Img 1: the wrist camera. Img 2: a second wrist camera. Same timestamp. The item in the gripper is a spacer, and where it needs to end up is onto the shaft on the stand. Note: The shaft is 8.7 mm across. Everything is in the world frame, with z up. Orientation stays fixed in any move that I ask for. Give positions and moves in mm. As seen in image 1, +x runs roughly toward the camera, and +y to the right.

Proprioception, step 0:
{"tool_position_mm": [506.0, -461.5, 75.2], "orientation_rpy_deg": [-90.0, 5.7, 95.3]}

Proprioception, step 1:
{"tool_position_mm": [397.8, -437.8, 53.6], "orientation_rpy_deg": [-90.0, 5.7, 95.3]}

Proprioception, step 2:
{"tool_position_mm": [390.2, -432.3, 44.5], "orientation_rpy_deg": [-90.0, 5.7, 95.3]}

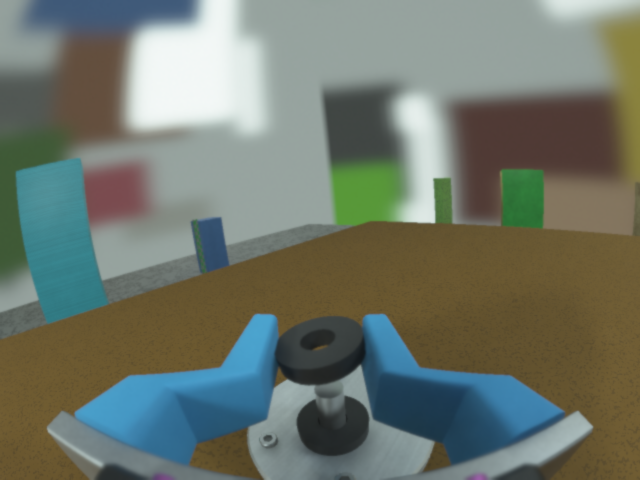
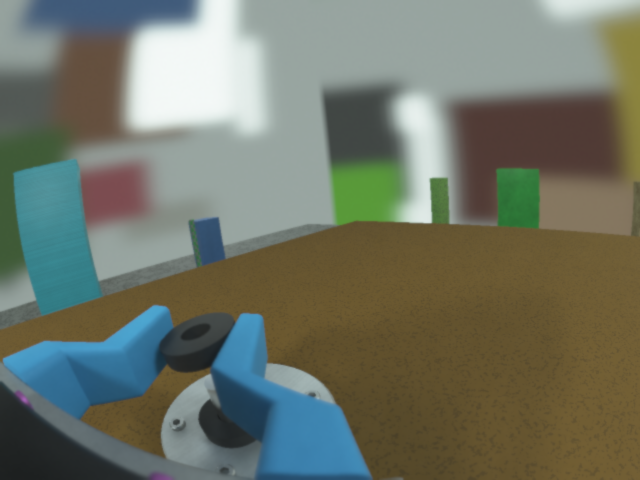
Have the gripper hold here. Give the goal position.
[390.2, -432.3, 44.5]
